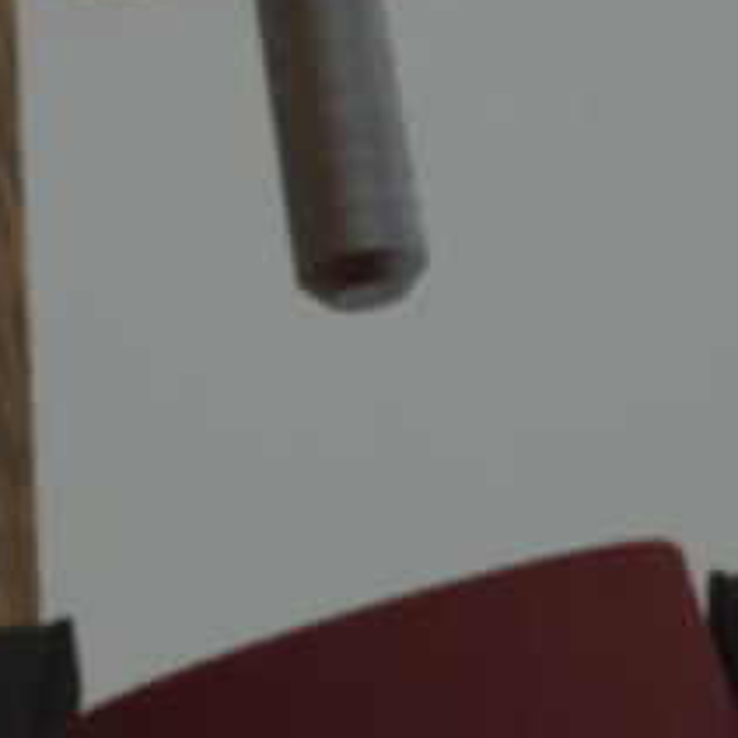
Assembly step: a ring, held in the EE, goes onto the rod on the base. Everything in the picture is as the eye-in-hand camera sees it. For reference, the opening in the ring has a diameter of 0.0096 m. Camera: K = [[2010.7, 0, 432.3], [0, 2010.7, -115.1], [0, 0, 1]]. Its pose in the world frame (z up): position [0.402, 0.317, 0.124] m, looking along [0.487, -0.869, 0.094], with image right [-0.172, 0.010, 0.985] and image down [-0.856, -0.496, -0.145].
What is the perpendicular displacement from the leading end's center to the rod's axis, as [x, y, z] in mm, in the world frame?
[0.0, -1.1, 2.2]
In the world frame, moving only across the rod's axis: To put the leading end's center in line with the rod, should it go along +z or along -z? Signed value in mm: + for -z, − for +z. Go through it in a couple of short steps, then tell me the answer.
Move right ≈ 2.2 mm, along [0.00, 0.02, 1.00]
Move to the far side ≈ 1.2 mm, along [0.00, -1.00, 0.02]
z: 2.2 × 1.0 + 1.2 × 0.02 = 2.2 mm
So: -2.2
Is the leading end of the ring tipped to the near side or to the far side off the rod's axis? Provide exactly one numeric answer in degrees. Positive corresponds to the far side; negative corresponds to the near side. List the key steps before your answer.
If it were straight, the ring would be seen about 81° from end-on
It's seen about 85° from end-on
Its rear end leans 85 - 81 = 4° to the far side, so its leading end points to the near side
So: -4
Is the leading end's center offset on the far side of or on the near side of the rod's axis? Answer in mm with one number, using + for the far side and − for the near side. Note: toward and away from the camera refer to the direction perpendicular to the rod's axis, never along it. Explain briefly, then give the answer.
Leading end at (373, 640), rod at (367, 297)
Gap along the axis ≈ 15.7 mm
Pushed straight on, it lands at (321, 297)
Its miss has a component of 7.7 px to the near side
Scale that way ≈ 6.61 px/mm
Offset = 7.7 / 6.61 = 1.2 mm
So: -1.2
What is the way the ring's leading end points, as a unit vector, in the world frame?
[0.99, 0.07, -0.11]
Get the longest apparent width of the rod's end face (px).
82 px
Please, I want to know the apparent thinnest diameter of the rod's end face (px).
26 px
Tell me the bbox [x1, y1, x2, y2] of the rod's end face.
[326, 282, 407, 312]
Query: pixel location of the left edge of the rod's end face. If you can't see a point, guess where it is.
(326, 304)
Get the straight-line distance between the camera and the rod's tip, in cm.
9.9 cm
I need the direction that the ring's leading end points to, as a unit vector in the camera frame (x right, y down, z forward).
[-0.28, -0.87, 0.41]
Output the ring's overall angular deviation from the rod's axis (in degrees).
7 degrees
